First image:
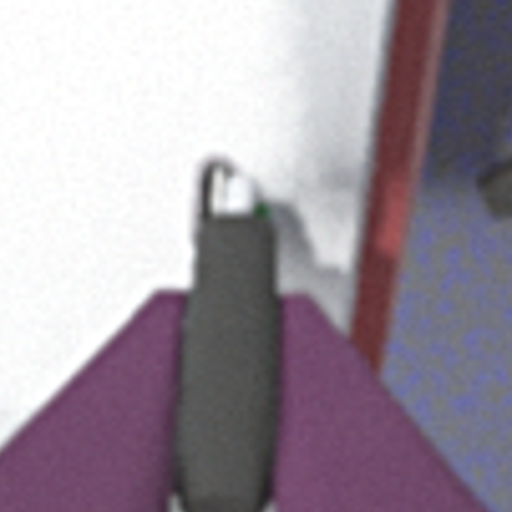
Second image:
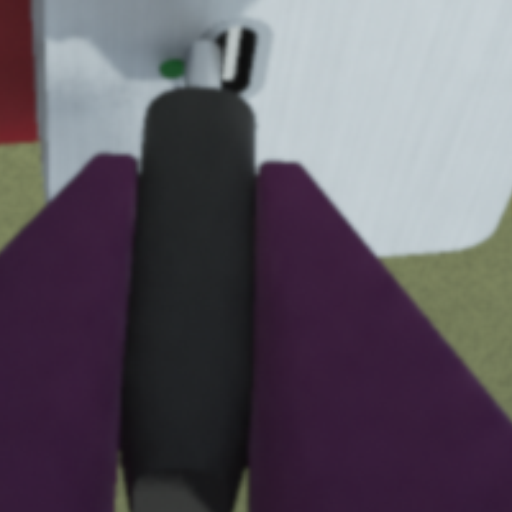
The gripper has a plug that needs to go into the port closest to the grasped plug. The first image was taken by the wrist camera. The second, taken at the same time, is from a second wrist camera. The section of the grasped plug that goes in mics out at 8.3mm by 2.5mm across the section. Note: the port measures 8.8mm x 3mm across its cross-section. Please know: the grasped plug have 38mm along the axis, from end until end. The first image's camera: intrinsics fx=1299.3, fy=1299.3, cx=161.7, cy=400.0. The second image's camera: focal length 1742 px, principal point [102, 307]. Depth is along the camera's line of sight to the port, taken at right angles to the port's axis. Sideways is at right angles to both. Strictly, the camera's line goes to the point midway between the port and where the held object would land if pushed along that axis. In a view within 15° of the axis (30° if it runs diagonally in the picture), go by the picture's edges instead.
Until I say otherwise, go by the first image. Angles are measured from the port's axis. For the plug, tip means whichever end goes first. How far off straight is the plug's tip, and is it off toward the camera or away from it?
13°, toward the camera

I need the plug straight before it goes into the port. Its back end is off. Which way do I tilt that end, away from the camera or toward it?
Toward the camera.

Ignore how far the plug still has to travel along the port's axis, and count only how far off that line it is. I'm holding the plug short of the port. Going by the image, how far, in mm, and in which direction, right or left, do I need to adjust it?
2 mm, left

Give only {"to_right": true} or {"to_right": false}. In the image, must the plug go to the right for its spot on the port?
{"to_right": false}

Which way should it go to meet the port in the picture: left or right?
Left

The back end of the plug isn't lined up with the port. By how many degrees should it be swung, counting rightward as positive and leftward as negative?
-16°

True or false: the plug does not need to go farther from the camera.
False

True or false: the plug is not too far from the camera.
True
